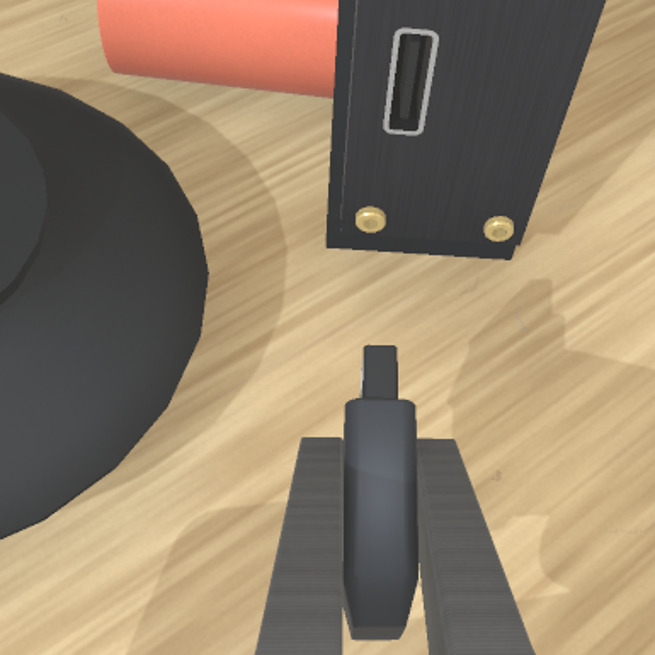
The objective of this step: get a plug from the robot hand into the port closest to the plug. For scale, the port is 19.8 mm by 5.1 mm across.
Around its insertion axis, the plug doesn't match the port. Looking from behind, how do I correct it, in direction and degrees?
Clockwise by 2°
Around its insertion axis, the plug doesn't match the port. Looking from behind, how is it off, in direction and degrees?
Counter-clockwise by 2°
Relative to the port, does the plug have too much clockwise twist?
No.
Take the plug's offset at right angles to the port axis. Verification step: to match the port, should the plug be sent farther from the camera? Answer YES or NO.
NO
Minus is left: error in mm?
-5.0 mm
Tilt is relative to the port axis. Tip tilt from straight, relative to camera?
8° toward the camera.
